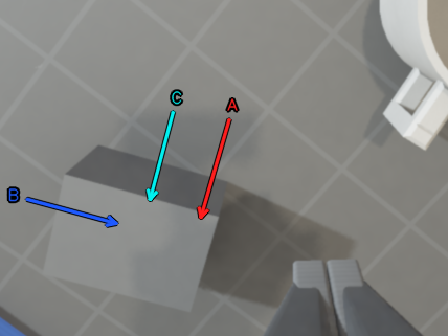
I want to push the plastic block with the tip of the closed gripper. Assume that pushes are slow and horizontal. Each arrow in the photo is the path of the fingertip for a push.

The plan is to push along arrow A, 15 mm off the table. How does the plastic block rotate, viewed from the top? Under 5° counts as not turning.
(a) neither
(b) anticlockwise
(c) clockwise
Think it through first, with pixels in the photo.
The push goes from (229, 119) to (200, 217).
In the photo, it goes mostly down.
The center of mass is at (142, 224). Projected to the push's height, it's at (146, 216).
The push's line passes right of the center of mass.
Pushing down, right of the center of mass, turns it clockwise.
Answer: c
